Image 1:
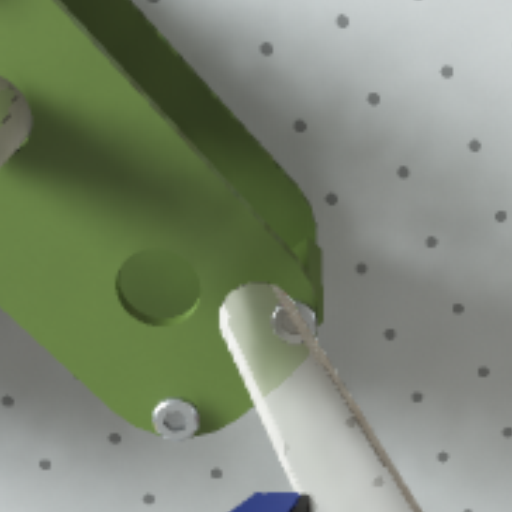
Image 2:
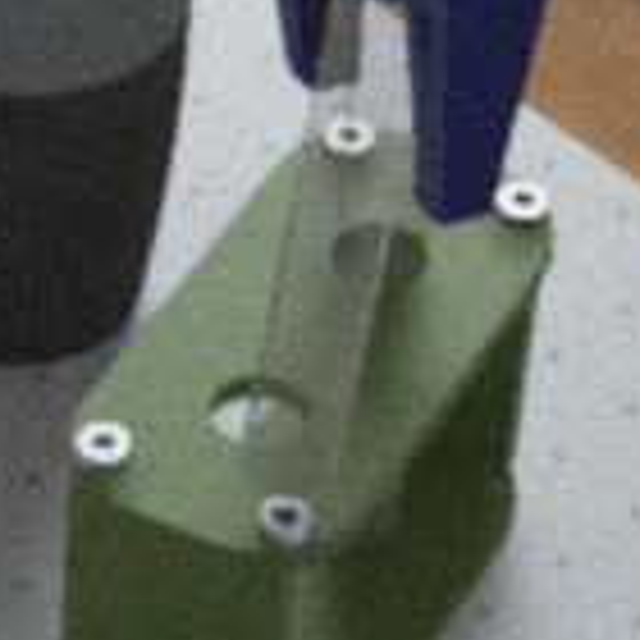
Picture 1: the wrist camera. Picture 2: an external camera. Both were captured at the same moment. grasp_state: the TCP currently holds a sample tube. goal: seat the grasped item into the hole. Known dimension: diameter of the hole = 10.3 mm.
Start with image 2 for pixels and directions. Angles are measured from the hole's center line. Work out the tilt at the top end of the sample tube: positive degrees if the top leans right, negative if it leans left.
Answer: +4°
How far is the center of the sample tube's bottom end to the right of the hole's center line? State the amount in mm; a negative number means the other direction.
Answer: +3.2
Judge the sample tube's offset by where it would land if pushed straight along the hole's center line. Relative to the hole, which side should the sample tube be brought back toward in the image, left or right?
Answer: Left
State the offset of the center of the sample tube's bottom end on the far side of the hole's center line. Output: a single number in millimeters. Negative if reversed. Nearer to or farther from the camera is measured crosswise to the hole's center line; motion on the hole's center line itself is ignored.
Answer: -12.0
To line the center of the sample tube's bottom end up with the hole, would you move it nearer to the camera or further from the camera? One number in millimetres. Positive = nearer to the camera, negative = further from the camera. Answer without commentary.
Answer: -12.0
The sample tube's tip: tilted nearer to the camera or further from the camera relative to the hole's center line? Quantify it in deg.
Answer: 11° further
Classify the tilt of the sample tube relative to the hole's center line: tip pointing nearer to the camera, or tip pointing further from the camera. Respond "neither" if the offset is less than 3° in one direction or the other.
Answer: Further
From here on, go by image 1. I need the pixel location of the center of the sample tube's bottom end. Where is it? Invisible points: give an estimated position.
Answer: x=256, y=316
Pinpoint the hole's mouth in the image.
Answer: x=158, y=288
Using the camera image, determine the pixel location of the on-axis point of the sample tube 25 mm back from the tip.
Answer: x=295, y=387
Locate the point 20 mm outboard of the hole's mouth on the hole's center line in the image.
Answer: x=141, y=339
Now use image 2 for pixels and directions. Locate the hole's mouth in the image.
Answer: x=260, y=409
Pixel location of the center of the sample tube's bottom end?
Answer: x=286, y=463
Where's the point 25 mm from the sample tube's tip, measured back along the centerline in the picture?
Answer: x=319, y=316
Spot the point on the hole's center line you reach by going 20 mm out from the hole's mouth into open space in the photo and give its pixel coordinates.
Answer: x=272, y=264
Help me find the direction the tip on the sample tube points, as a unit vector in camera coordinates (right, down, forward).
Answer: [-0.03, 0.55, 0.84]
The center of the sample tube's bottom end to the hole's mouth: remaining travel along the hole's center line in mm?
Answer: 4.2 mm
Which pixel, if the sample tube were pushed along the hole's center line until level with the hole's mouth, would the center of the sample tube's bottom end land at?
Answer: x=283, y=493
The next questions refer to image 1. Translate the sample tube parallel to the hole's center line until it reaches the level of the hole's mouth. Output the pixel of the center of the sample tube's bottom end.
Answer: x=258, y=306
